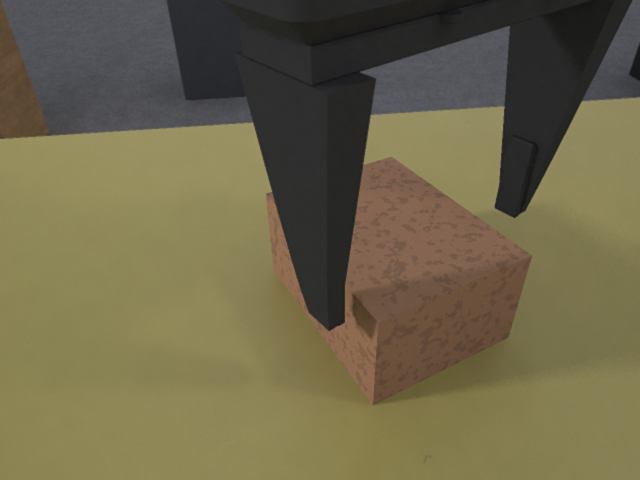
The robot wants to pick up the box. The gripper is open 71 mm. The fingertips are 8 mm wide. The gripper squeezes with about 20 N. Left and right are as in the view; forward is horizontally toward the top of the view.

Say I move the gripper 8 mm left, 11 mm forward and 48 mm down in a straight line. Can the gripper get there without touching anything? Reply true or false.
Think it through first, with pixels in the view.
Path of the gripper's tip: (429, 258) to (388, 343)
Height above the table: 30 mm to -19 mm
After 31 mm, a finger hits the table at (478, 275).
Answer: false
